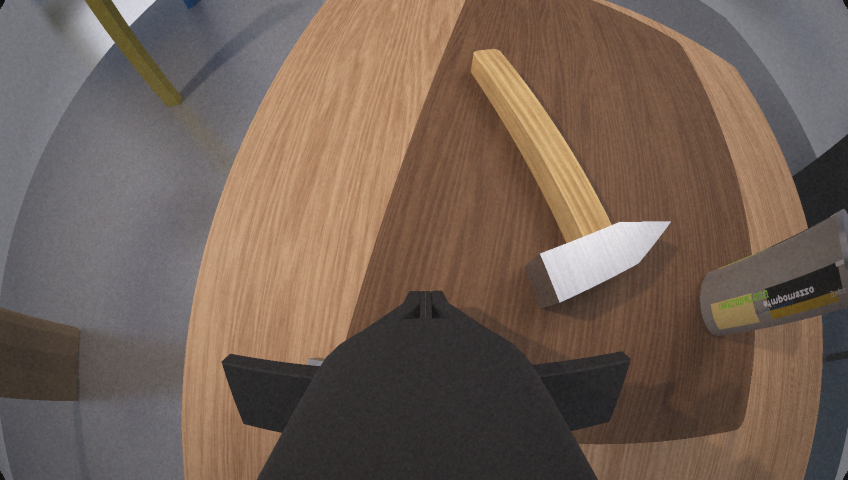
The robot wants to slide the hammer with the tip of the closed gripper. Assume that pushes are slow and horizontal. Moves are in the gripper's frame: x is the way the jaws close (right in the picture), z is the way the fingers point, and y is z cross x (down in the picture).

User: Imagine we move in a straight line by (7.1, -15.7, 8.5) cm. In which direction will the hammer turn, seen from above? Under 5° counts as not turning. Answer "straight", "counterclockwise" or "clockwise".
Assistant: clockwise
